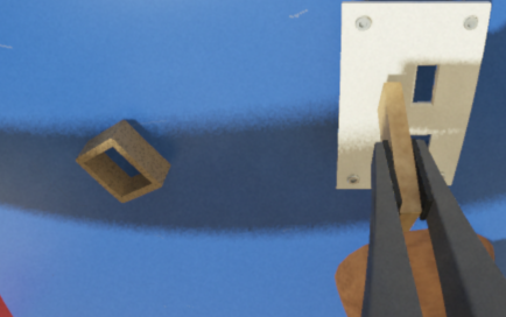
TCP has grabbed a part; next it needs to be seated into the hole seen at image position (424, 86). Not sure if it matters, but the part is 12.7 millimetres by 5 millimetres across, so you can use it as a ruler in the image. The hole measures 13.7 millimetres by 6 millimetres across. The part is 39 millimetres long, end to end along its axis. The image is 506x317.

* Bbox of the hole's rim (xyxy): [412, 65, 438, 105]
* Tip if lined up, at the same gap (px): (426, 89)
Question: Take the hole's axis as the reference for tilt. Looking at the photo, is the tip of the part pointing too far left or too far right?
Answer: It's pointing too far right.
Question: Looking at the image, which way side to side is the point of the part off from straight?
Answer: Right
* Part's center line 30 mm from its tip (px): (401, 189)
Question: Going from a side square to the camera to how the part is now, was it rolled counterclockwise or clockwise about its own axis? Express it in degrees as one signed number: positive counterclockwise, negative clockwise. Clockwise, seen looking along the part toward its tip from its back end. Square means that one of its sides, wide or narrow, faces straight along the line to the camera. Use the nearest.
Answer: -14
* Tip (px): (388, 96)
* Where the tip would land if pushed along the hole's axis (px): (387, 92)
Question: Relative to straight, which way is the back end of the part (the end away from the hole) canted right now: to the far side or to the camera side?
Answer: Far side
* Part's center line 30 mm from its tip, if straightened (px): (401, 170)
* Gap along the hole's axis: 1.9 mm
